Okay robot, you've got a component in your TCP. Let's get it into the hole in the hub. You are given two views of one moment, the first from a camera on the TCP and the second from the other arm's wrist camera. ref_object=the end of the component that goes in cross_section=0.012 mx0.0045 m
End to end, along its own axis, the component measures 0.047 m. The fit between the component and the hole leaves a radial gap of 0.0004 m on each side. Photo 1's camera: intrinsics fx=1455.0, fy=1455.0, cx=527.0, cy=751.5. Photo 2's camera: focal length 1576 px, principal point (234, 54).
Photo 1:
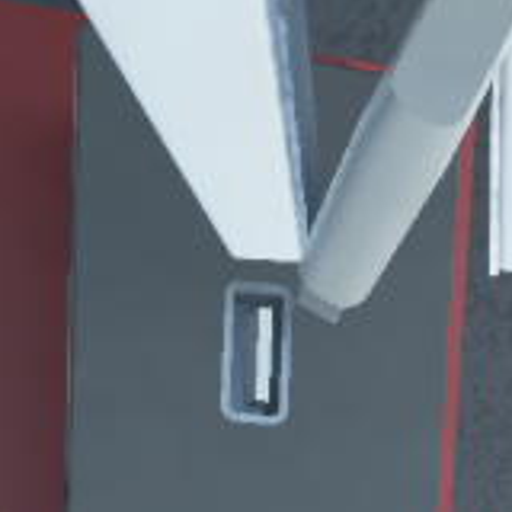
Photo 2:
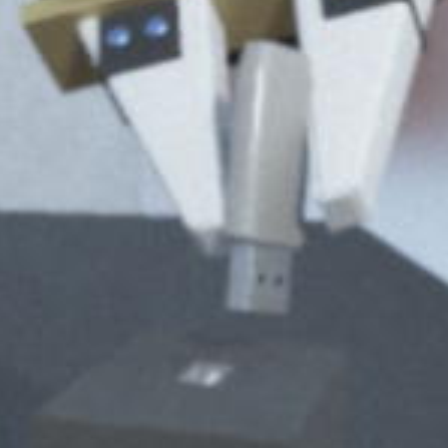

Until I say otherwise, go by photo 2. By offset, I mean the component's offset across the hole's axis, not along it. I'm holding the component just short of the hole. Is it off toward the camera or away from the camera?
It's off away from the camera.

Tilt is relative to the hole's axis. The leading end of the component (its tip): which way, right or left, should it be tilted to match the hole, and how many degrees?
Right, 2°

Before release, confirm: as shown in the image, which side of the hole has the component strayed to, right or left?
Right

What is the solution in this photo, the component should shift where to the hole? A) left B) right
A

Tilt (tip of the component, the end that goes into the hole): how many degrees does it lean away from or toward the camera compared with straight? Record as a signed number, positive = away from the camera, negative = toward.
-12°

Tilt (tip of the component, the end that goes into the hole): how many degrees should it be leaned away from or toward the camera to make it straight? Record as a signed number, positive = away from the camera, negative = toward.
12°

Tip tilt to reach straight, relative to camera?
12° away from the camera.
